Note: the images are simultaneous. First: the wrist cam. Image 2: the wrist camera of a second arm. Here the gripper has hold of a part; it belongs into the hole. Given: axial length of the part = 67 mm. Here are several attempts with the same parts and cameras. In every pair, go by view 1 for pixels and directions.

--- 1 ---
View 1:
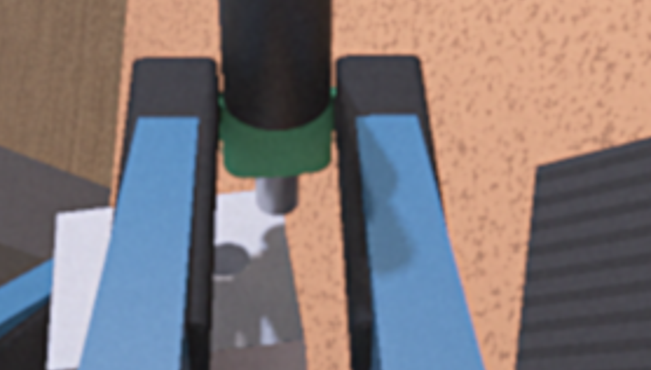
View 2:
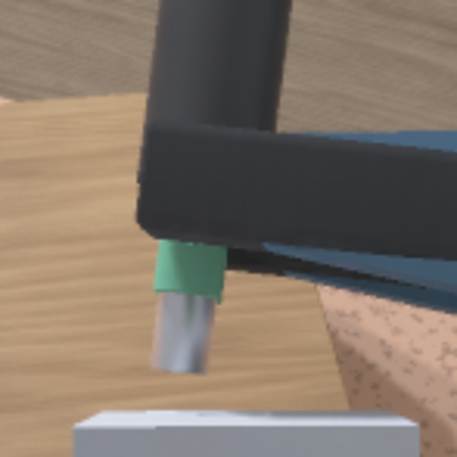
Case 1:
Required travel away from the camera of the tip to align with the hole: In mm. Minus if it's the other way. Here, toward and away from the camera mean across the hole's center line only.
-6
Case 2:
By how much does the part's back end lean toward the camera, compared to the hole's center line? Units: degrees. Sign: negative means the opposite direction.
+7
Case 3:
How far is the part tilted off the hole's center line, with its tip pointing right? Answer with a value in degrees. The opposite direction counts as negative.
-3
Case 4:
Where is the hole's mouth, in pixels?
(225, 258)

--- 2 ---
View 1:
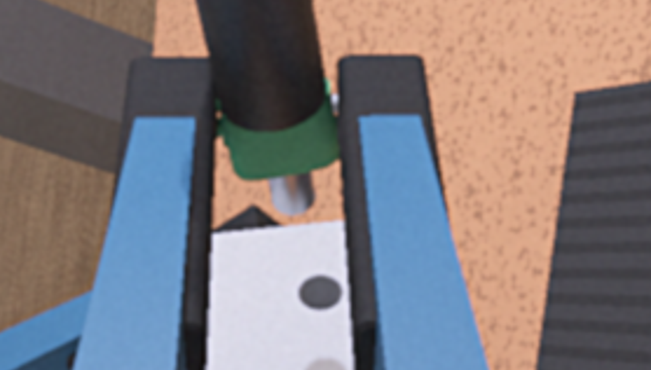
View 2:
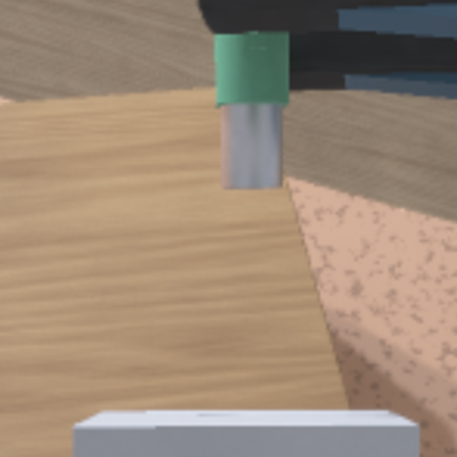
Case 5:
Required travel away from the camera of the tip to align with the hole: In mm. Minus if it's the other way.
+2
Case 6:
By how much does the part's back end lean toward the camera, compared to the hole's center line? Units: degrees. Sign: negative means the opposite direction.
0
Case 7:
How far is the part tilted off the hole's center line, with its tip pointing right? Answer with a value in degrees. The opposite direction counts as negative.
+5
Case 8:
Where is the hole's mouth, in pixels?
(320, 292)

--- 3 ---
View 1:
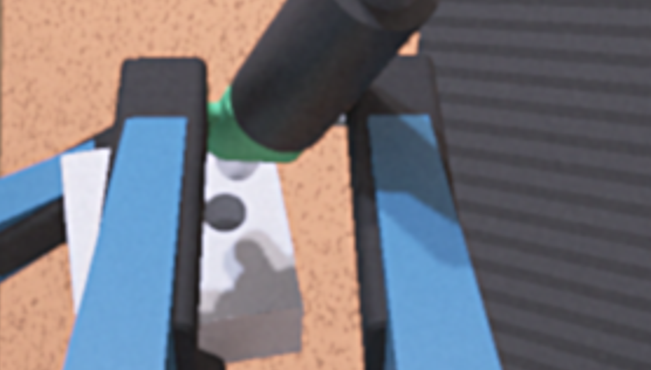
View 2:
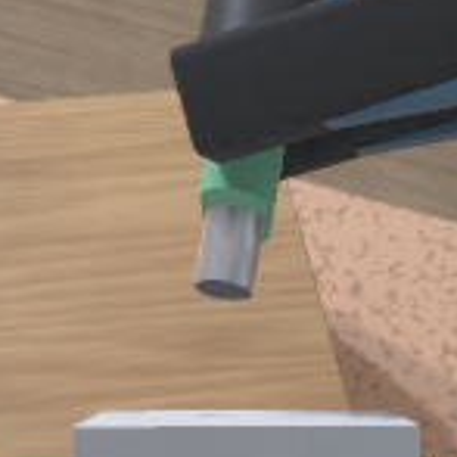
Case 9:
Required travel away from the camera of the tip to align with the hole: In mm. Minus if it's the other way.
-1
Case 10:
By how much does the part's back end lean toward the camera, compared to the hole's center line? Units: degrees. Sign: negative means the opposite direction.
+7
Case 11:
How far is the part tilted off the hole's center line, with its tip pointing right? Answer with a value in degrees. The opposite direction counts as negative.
-18
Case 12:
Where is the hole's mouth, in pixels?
(225, 212)

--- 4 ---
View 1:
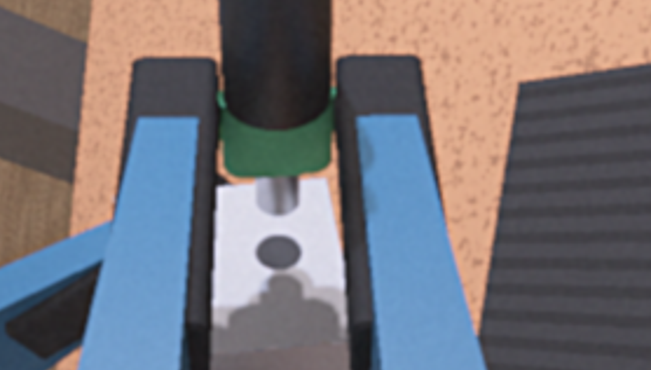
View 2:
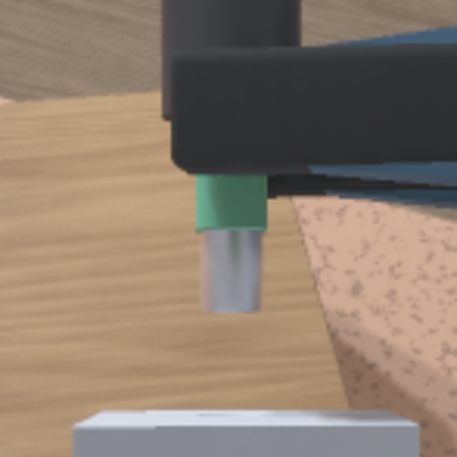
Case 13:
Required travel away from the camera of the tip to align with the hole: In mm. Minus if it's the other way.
0
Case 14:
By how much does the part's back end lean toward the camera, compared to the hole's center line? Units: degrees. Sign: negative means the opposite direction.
0
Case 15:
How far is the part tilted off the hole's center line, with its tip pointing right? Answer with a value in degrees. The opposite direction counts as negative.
0
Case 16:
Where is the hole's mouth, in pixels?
(278, 251)

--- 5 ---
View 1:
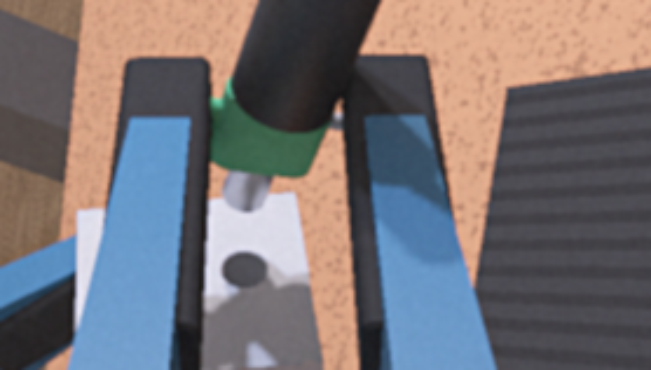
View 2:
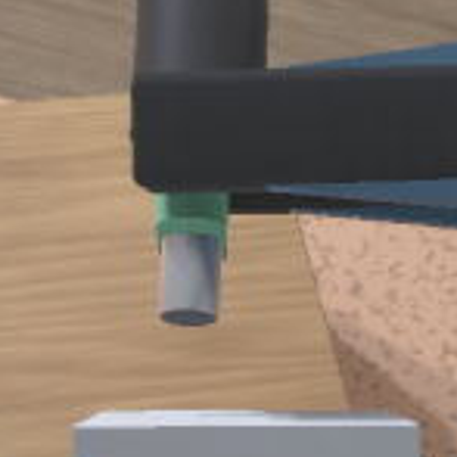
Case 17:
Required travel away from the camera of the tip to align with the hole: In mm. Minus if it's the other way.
-4
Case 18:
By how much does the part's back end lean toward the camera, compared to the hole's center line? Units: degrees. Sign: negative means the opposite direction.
+1
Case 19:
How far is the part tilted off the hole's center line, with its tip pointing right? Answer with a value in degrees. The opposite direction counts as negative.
-17
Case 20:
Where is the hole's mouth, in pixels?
(244, 269)
